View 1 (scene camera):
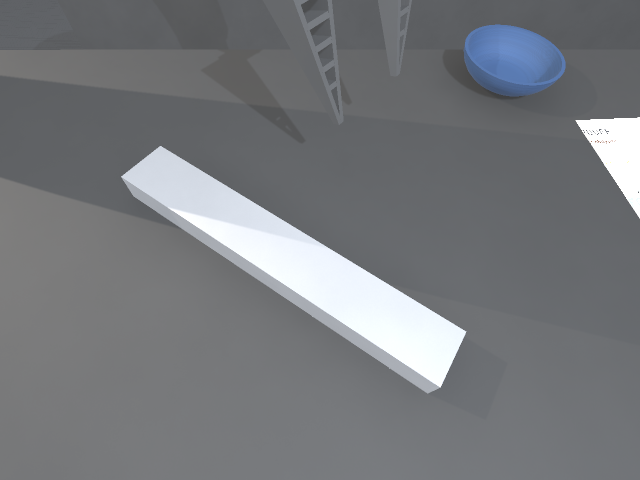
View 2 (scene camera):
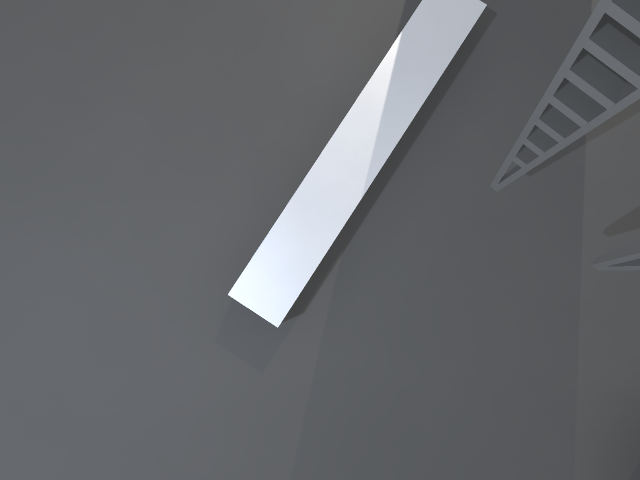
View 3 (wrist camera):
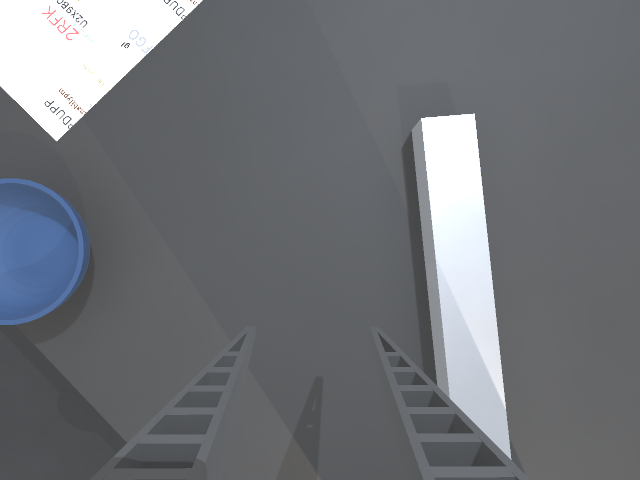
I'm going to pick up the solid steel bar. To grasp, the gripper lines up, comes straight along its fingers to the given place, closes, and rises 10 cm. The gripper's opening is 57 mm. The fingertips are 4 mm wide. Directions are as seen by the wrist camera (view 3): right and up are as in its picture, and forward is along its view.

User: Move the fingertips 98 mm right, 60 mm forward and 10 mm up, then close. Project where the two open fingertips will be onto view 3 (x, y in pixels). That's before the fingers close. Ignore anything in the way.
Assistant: (416, 290) and (499, 291)

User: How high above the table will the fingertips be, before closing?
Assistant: 10 mm

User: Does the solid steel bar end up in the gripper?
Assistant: Yes.
